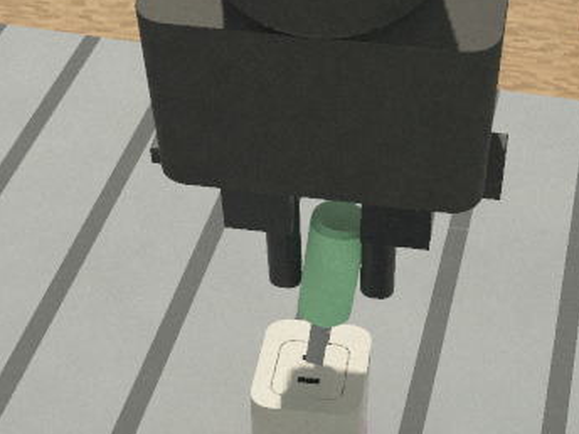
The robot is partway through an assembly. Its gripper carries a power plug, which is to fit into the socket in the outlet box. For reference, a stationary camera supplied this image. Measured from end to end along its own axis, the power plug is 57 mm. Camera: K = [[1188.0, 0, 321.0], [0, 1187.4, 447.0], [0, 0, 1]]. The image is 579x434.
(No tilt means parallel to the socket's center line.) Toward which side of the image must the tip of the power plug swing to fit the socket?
Right
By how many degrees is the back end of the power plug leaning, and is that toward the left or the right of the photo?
6.5°, toward the right.
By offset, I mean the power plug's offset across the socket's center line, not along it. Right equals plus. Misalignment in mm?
2.1 mm
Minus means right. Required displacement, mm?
2.1 mm
